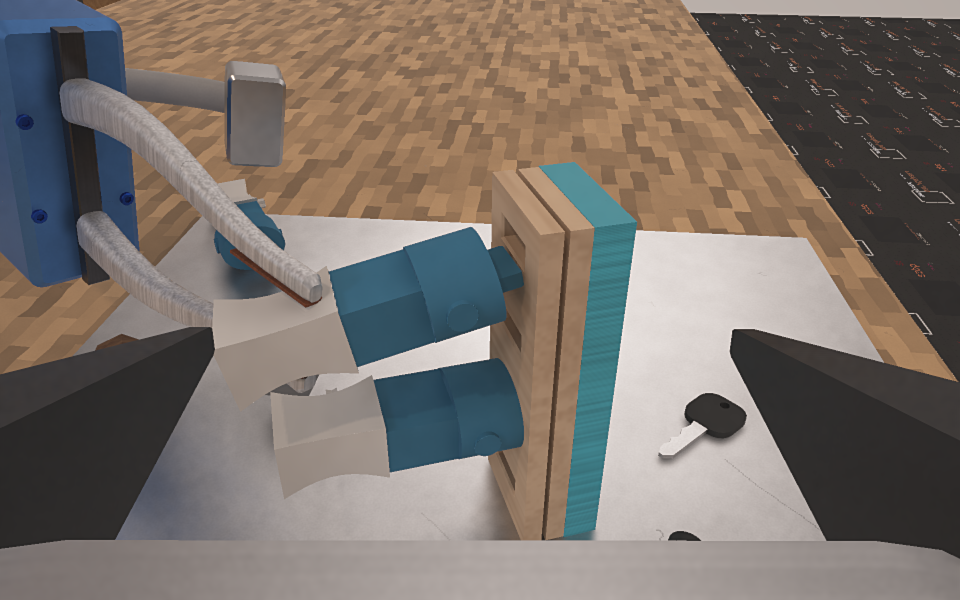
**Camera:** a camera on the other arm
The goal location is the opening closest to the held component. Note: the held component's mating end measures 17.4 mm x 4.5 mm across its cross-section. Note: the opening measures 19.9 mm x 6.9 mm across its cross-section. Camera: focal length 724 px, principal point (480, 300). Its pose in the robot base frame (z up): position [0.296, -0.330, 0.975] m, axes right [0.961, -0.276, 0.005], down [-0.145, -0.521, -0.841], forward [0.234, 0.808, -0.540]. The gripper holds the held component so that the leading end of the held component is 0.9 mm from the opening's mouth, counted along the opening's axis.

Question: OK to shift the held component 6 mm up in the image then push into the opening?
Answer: No. Tilt the held component's back end 9° up in the image and 4° closer to the camera, pivoting on its tip. Twist it 3° clockwise, as seen from its back end. Then make that move, and guide it straight in.
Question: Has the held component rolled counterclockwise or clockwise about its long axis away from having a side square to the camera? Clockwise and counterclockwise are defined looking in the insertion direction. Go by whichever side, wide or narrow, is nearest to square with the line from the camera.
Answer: clockwise
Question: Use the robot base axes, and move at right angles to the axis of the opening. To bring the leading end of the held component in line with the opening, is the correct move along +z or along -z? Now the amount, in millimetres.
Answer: +z, 5 mm
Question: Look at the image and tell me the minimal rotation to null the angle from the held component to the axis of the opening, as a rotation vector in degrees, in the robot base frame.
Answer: [0, 10, -1]
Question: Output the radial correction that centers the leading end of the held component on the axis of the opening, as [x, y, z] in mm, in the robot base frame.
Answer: [0.0, 3.7, 5.3]
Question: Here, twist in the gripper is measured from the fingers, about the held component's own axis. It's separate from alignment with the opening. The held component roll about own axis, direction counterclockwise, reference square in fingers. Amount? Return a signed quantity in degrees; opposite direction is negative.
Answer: 5
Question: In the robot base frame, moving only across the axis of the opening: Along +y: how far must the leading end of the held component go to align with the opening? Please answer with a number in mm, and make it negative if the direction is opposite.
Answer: 4
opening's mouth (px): (512, 241)
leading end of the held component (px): (513, 264)
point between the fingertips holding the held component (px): (312, 339)
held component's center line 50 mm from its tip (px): (339, 318)
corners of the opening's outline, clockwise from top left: (502, 215), (524, 247), (523, 269), (501, 236)
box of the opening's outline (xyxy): [501, 215, 524, 269]
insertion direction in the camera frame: [0.96, -0.14, 0.23]
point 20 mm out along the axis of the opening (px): (443, 250)
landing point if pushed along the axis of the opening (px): (516, 264)
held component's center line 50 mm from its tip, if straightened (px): (332, 290)
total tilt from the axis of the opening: 10°
